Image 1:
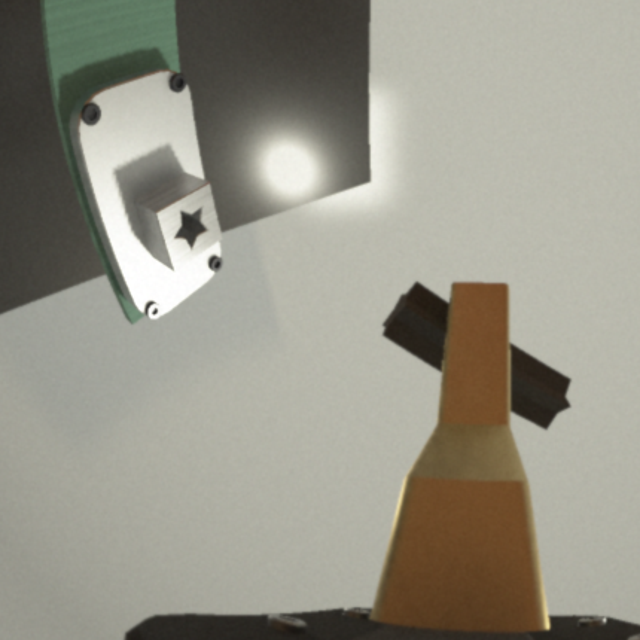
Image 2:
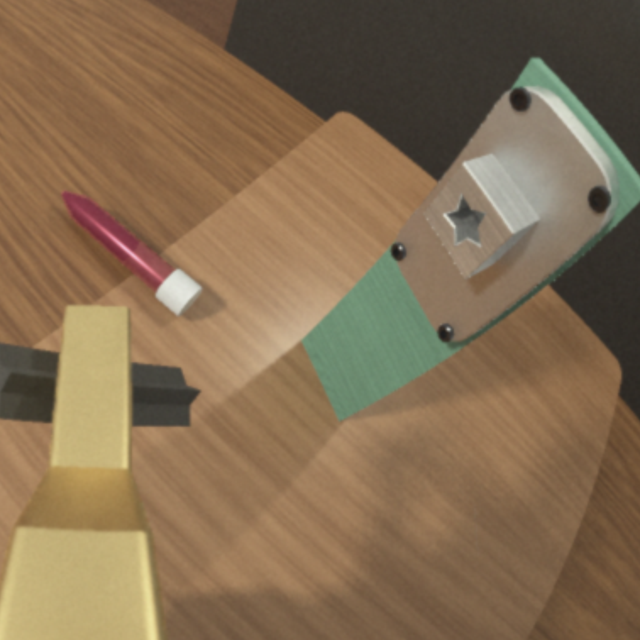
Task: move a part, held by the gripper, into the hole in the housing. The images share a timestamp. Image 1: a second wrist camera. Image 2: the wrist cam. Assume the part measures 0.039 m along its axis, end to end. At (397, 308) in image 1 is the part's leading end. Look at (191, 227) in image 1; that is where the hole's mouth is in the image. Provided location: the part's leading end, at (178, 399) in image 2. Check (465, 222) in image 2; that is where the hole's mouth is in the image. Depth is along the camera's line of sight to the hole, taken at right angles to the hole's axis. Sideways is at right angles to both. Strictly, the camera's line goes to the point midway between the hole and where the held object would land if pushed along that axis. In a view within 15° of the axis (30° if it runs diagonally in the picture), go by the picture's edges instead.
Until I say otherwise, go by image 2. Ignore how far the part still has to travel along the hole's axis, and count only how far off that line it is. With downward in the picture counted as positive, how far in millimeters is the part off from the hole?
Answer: +14 mm
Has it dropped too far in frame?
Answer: Yes
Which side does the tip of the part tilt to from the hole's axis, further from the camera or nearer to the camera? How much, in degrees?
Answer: Further, 30°
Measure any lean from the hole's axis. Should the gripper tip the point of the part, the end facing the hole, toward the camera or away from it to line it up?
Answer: Toward the camera
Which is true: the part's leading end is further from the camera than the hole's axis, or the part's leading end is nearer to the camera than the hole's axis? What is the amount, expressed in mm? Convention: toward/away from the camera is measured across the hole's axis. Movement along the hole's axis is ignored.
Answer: Further, 11 mm
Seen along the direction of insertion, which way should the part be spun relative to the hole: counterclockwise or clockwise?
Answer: It should be spun clockwise.
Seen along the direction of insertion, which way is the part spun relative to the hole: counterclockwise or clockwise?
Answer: It's spun counterclockwise.
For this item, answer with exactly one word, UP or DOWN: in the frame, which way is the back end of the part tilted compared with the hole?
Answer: UP
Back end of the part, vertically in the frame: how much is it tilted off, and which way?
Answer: 17°, up
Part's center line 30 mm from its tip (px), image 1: (522, 385)
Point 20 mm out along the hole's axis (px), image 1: (230, 246)
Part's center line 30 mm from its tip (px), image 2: (42, 389)
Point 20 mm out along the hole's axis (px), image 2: (418, 242)
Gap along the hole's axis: 83 mm
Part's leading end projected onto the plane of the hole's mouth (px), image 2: (454, 283)
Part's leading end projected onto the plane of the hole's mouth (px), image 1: (154, 199)
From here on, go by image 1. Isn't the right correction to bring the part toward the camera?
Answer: No
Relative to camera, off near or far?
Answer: Near
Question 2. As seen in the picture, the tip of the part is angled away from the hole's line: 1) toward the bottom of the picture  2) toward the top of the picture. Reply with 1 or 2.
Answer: 2
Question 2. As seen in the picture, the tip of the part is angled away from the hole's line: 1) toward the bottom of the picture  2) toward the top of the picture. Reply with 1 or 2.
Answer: 2
